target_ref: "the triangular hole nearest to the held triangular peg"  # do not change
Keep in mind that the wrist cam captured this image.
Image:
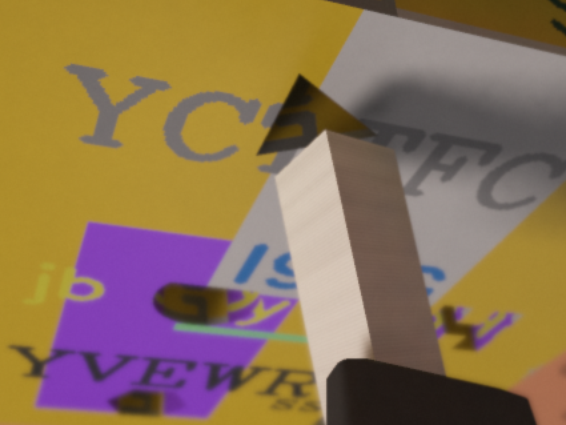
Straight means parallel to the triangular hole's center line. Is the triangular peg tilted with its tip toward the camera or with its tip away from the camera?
It's tilted 20° with its tip toward the camera.
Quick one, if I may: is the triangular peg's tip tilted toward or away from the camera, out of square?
Toward
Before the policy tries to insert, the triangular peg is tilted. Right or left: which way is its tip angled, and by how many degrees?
Left, 6 degrees
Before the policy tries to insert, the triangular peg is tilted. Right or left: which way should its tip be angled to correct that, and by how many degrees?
Right, 6 degrees
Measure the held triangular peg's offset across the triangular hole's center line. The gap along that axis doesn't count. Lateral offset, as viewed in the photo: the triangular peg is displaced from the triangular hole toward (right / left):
Right
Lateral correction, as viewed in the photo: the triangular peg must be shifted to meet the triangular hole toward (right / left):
Left
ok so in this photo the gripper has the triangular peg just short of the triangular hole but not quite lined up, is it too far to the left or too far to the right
too far to the right
